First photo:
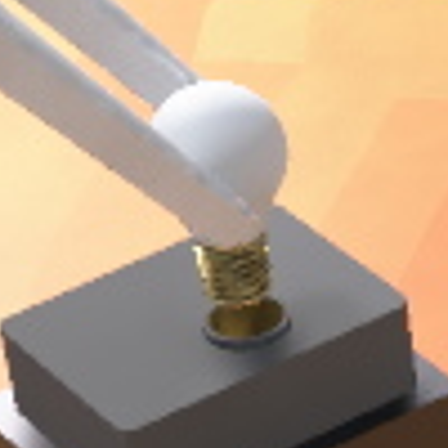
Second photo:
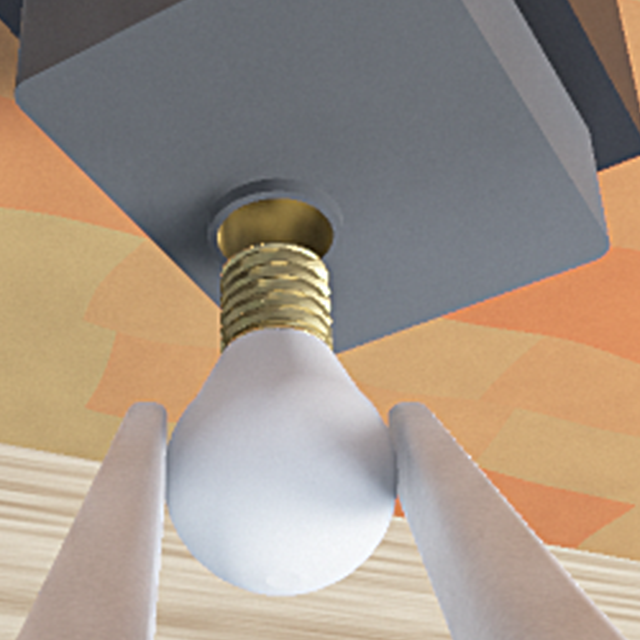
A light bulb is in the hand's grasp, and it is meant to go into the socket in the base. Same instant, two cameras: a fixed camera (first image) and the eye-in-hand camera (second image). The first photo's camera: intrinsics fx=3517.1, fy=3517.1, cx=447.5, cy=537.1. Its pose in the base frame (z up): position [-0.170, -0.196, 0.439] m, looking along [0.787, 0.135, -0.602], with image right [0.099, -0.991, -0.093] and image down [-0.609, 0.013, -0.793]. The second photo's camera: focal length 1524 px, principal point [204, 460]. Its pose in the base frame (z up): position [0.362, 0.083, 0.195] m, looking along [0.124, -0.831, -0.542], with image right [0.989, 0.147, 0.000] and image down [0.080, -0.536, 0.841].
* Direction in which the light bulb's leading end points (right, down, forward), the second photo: [0.00, -0.84, 0.55]

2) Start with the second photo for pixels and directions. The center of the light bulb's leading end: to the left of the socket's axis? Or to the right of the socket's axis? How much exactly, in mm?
Left, 0.4 mm
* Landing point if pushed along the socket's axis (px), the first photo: [243, 318]

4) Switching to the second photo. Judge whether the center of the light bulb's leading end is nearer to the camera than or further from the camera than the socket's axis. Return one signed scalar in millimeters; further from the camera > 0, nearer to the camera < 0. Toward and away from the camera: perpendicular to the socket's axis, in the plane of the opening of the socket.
-0.6

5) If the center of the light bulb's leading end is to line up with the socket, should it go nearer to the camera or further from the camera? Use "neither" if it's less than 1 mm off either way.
neither
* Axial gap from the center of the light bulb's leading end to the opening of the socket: 6.8 mm
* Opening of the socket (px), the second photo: [275, 237]
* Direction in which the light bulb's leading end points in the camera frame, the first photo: [0.10, 0.79, 0.60]
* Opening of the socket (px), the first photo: [246, 316]
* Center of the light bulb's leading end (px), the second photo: [273, 275]
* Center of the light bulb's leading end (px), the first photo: [238, 289]
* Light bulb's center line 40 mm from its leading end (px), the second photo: [282, 548]
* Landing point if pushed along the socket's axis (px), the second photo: [272, 234]
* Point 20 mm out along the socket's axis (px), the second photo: [279, 362]
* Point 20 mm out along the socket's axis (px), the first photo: [232, 229]

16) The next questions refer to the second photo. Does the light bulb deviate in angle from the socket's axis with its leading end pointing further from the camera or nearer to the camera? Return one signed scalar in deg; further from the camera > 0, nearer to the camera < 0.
+1

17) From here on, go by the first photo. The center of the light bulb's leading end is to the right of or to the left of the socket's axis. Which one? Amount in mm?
Left, 0.6 mm

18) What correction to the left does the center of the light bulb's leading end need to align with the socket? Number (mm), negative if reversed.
-0.6
